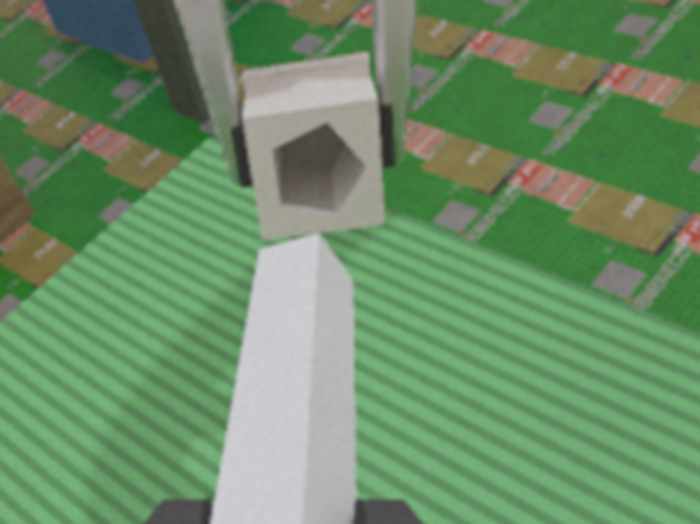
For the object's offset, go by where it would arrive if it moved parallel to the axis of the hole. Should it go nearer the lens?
Yes
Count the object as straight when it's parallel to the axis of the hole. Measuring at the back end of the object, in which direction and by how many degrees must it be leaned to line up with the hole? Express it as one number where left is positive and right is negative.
-4°
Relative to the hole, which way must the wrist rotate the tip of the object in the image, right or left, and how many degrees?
Left, 4 degrees
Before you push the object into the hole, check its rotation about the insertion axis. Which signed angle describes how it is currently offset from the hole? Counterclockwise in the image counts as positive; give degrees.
-8°
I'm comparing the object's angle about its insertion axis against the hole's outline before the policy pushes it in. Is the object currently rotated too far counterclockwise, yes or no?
No.
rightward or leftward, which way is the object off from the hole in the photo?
leftward
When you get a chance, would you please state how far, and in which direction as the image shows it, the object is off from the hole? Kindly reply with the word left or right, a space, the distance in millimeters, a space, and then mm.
left 6.2 mm
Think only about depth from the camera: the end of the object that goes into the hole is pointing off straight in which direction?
Toward the camera
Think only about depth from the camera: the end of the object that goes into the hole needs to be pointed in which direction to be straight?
Away from the camera
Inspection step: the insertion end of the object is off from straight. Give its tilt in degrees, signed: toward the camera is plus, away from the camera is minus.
2°
